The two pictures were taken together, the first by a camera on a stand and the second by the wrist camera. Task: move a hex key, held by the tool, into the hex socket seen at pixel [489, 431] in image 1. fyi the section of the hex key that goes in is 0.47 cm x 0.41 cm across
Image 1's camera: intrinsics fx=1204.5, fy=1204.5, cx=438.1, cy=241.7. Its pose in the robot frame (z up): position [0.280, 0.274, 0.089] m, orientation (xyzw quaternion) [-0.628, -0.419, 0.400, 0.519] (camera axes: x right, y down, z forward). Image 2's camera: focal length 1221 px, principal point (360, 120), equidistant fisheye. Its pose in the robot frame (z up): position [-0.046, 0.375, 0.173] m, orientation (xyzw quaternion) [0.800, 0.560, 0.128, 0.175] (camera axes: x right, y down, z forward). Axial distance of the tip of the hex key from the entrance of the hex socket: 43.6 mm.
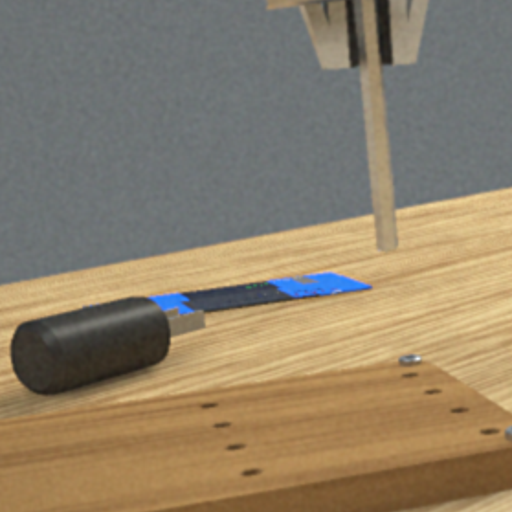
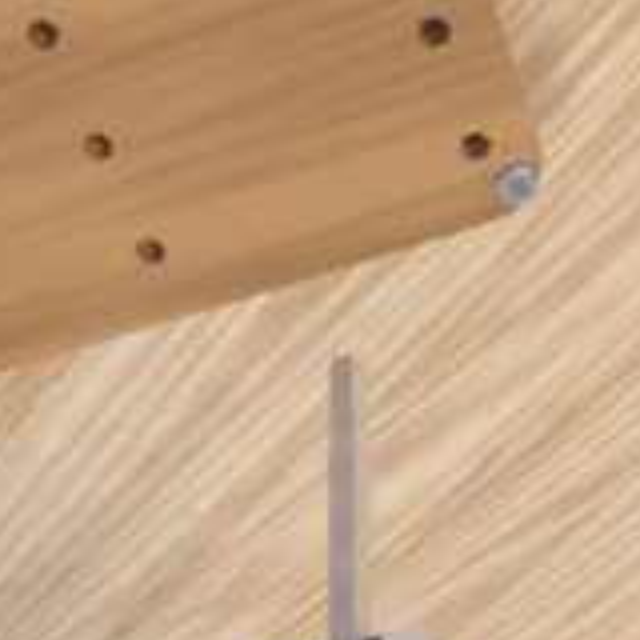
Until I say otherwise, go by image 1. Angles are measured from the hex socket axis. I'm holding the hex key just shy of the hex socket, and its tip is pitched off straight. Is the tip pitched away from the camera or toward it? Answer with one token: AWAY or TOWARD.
AWAY
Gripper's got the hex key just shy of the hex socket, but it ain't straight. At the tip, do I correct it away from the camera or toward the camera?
Toward
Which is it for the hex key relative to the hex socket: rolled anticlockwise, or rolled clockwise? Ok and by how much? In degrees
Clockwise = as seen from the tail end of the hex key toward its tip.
Can't tell exactly from this view: somewhere between 28° clockwise and 5° anticlockwise. A closer look or another angle would help.
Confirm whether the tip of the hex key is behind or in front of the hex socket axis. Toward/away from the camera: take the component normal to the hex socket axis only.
In front
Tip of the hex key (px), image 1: (387, 248)
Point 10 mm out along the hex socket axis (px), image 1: (486, 387)
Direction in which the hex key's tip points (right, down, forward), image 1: [0.07, 0.92, 0.38]
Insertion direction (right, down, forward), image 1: [0.07, 0.99, 0.14]
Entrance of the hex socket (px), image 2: (475, 147)
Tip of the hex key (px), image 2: (348, 363)
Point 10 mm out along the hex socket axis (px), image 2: (481, 178)
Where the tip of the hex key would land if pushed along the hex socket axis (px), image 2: (347, 192)
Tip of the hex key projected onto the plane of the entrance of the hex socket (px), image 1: (402, 446)
